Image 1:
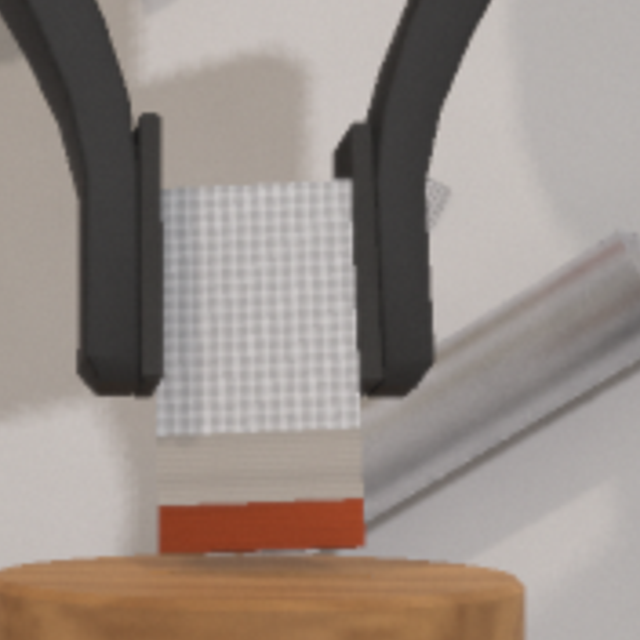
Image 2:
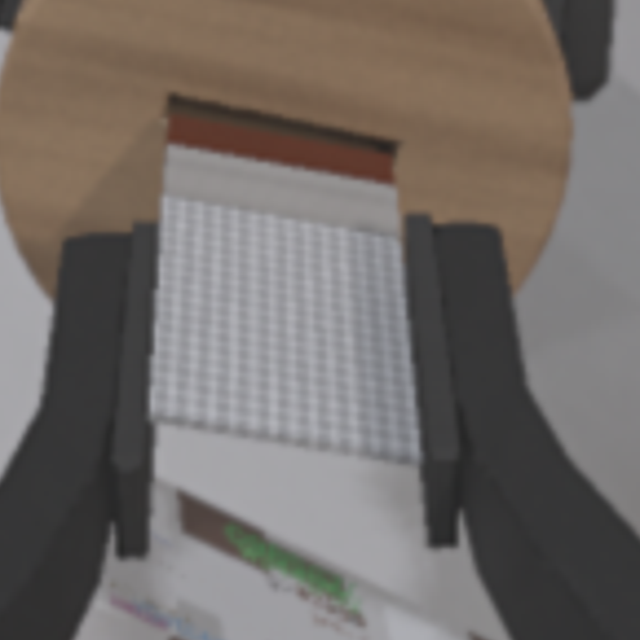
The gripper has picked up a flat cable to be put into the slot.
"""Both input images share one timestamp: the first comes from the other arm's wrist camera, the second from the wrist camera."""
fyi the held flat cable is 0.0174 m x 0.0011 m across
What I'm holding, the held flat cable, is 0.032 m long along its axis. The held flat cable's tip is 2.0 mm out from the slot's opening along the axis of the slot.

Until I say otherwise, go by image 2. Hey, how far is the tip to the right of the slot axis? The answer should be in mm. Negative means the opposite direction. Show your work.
Tip at [280, 141], slot at [282, 131]
Gap along the axis ≈ 2.0 mm
Pushed straight in, it lands at [280, 131]
Its miss has a component of 2.0 px to the left
Scale that way ≈ 13.0 px/mm
Offset = 2.0 / 13.0 = 0.2 mm
Final answer: -0.2
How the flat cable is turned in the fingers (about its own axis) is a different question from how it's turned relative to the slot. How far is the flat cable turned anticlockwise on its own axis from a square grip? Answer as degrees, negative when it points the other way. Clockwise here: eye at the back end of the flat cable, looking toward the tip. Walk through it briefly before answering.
Across its tip, its midline runs from [168, 120] to [390, 161]
Square in the fingers, that would run from [165, 144] to [394, 138]
So it's rolled about 14° clockwise
Final answer: -14
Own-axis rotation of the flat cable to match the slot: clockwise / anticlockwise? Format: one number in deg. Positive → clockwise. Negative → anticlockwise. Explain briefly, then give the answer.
Across its tip, its midline runs from [168, 120] to [390, 161]
Matched to the slot, that would run from [168, 120] to [390, 161]
So it's rolled about 0°
Final answer: 0
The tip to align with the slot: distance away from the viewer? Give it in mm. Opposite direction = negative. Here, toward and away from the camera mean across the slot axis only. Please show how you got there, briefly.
Image 2: tip at [280, 141], slot at [282, 131]
Image 1: tip at [261, 550], slot at [259, 574]
Let g be the gap along the axis, d the offset away from image 2's camera, and s the offset to the right in image 2
s ≈ -0.2 mm
In image 2 it looks 0.7 mm out along the axis: 0.39 g + 0.92 d = 0.7
In image 1 it looks 1.9 mm out along the axis: 1.0 g + 0.09 d - 0.02 s = 1.9
Solving: g = 1.9 mm, d = 0.0 mm
Final answer: 0.0
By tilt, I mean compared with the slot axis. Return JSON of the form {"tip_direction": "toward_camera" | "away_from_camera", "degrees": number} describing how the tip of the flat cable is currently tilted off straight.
{"tip_direction": "toward_camera", "degrees": 11}
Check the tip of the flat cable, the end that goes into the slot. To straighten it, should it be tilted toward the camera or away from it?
Away from it
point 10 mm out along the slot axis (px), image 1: [260, 454]
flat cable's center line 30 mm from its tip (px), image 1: [252, 209]
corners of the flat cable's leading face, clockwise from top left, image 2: [170, 114], [392, 155], [388, 168], [166, 126]
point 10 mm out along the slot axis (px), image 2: [283, 186]
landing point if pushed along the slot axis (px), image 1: [261, 574]
